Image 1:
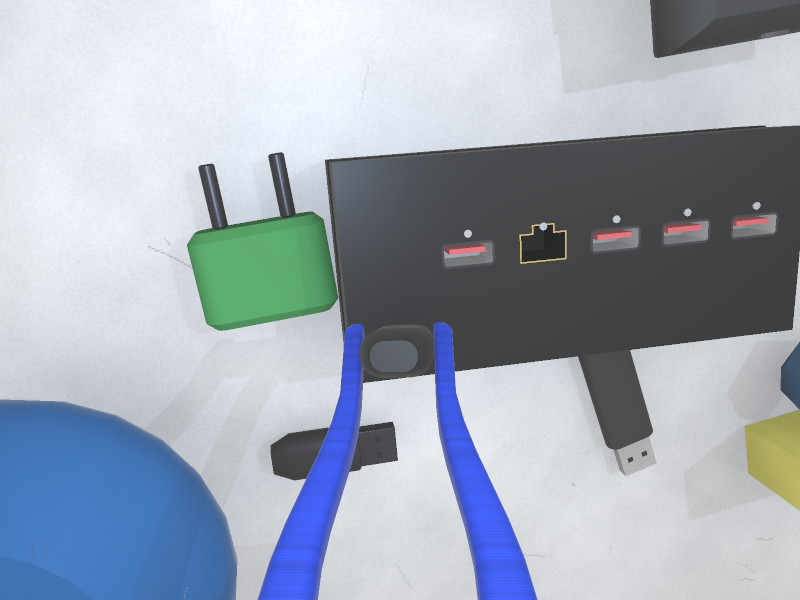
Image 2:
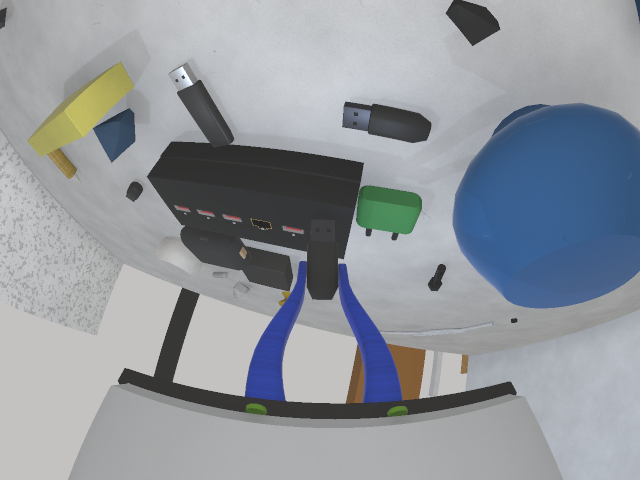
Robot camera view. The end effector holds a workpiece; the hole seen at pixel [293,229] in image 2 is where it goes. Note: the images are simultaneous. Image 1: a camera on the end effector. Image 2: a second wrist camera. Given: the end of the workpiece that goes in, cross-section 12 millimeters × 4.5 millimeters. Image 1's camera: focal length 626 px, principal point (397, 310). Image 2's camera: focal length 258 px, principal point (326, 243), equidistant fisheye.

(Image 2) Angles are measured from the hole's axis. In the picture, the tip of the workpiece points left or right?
left
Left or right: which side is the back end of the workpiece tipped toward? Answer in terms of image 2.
Right
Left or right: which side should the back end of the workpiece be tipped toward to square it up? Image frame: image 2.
Left
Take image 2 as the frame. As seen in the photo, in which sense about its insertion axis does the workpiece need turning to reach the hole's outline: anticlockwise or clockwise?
anticlockwise
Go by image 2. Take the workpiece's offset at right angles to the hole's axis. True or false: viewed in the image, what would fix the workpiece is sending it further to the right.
False
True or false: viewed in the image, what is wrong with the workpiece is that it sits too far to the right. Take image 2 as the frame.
True
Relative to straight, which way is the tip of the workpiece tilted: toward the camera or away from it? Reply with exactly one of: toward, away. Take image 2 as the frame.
toward
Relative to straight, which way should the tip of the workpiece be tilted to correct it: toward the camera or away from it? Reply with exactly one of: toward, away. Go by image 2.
away
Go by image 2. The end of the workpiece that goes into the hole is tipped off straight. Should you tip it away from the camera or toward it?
away
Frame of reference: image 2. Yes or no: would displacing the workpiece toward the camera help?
No
